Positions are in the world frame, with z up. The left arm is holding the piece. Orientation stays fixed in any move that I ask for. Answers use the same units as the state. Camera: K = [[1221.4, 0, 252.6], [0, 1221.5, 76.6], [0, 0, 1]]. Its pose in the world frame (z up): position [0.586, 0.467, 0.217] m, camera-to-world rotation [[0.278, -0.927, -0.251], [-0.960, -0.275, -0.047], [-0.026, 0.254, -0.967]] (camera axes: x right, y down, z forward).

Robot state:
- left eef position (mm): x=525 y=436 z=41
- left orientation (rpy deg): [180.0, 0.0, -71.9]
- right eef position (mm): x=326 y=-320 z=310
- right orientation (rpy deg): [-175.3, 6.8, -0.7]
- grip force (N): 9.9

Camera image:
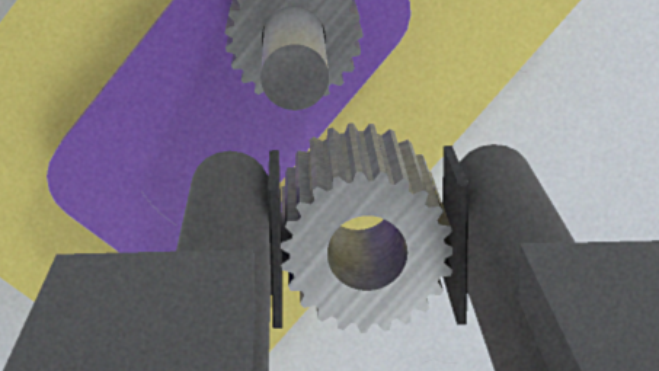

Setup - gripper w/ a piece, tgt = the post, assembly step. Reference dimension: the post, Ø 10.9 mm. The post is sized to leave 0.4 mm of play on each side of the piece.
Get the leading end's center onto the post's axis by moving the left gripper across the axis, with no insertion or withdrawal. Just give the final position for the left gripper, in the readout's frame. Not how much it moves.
x=541 y=452 z=41

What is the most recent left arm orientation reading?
[180.0, 0.0, -71.9]
